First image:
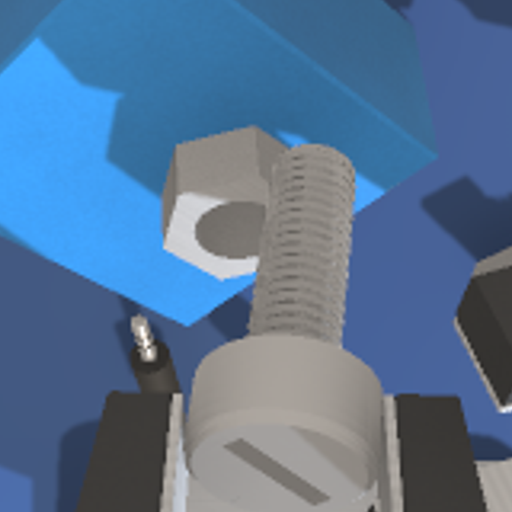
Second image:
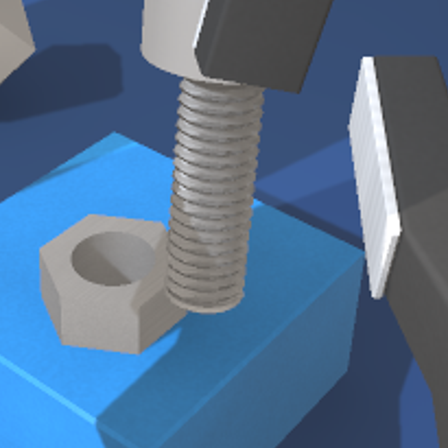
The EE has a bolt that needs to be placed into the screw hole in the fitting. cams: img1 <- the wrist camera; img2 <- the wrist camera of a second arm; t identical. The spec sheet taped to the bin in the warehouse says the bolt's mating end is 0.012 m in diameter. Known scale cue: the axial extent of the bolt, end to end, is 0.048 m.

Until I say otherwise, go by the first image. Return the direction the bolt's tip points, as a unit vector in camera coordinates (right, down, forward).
[0.10, -0.84, 0.53]
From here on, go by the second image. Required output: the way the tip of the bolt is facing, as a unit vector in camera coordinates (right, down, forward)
[-0.07, 0.93, 0.37]
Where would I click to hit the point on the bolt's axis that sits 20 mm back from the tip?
x=214, y=170
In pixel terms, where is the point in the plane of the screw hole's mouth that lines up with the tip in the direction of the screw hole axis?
x=202, y=299
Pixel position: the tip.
x=202, y=293
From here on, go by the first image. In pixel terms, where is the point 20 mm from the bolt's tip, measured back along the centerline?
x=301, y=284
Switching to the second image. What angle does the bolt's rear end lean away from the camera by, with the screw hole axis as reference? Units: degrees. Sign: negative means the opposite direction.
10
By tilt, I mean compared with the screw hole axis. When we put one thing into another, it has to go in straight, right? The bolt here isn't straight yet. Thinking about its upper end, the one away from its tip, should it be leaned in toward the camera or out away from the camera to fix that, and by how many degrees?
In toward the camera, 10 degrees.
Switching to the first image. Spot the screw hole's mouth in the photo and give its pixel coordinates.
x=238, y=231
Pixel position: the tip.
x=313, y=174
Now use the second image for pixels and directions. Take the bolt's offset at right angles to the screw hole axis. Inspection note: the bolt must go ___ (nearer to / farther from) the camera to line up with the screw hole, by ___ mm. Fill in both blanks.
Farther from, 9.1 mm
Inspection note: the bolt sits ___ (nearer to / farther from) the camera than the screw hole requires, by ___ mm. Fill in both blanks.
Nearer to, 9.1 mm
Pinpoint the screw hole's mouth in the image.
x=113, y=258
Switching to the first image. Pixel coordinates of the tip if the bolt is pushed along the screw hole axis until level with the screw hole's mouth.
x=313, y=167
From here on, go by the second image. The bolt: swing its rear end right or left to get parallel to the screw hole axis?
left
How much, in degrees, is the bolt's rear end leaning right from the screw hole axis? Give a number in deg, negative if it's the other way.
3
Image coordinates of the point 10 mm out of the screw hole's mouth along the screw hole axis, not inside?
x=113, y=206
